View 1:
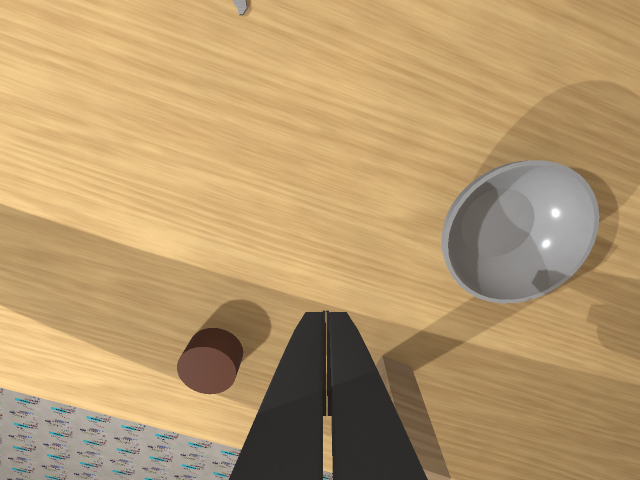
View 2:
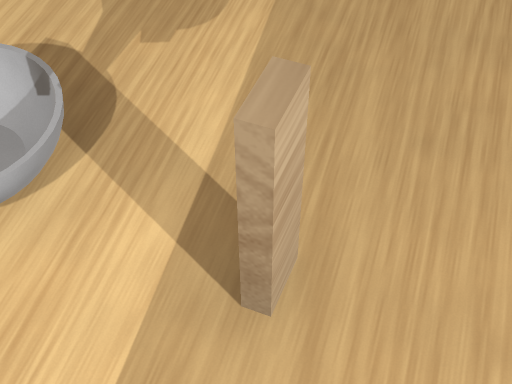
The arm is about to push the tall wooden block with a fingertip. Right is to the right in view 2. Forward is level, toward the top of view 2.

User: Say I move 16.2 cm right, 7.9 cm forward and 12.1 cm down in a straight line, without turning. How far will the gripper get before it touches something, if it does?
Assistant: About 17.1 cm
